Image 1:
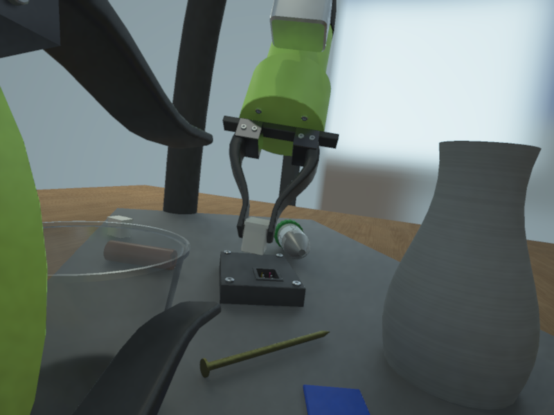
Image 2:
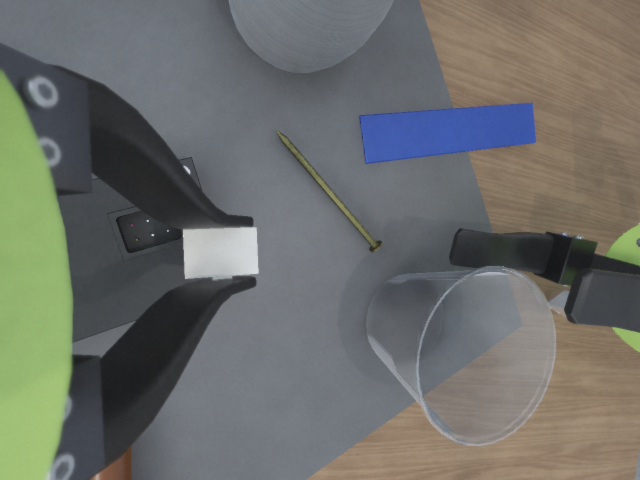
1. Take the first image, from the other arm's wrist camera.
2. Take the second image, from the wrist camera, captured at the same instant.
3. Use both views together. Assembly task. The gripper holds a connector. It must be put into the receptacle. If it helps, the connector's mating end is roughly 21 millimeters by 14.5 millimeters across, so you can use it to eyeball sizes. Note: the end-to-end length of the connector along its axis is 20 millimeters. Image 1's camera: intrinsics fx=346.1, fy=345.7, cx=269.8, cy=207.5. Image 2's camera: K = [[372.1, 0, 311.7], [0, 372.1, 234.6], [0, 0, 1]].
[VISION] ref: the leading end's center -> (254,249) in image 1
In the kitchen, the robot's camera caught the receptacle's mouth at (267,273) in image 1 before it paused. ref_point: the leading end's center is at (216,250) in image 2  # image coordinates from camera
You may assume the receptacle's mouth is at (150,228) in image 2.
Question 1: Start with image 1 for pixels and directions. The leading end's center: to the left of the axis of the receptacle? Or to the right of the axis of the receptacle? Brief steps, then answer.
Leading end at (254,249), receptacle at (267,273)
Gap along the axis ≈ 22.4 mm
Pushed straight in, it lands at (250,281)
Its miss has a component of 15.6 px to the left
Scale that way ≈ 1.42 px/mm
Offset = 15.6 / 1.42 = 11.0 mm
Answer: left
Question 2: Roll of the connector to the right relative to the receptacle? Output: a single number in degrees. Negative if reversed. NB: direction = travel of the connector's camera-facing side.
-15
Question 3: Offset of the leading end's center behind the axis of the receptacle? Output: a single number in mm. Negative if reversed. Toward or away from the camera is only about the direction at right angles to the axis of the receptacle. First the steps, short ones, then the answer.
Leading end at (254,249), receptacle at (267,273)
Gap along the axis ≈ 22.4 mm
Pushed straight in, it lands at (250,281)
Its miss has a component of 10.3 px toward the viewer
Scale that way ≈ 0.47 px/mm
Offset = 10.3 / 0.47 = 21.9 mm
Answer: -21.9
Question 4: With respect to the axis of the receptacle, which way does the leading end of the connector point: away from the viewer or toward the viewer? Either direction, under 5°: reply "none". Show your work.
If it were straight, the connector would be seen about 75° from end-on
It's seen about 76° from end-on
Its tail end leans 76 - 75 = 1° away from the viewer, so its leading end points toward the viewer
Answer: none
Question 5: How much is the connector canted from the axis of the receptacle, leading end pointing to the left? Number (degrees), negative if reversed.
4
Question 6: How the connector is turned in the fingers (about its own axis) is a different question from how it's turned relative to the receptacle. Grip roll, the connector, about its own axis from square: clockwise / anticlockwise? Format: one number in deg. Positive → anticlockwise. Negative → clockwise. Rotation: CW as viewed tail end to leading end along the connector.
0
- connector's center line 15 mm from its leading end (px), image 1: (257,227)
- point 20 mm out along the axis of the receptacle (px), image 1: (270,246)
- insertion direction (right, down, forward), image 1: [-0.11, 0.99, 0.13]
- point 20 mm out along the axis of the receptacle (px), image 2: (146,229)
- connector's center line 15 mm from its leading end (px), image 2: (220,251)
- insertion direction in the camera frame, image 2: [-0.35, -0.04, 0.94]
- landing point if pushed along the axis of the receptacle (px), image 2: (210,246)
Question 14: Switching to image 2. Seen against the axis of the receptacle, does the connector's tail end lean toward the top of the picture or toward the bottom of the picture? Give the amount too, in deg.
up, 4°
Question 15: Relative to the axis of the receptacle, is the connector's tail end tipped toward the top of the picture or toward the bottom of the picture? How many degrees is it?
up, 4°
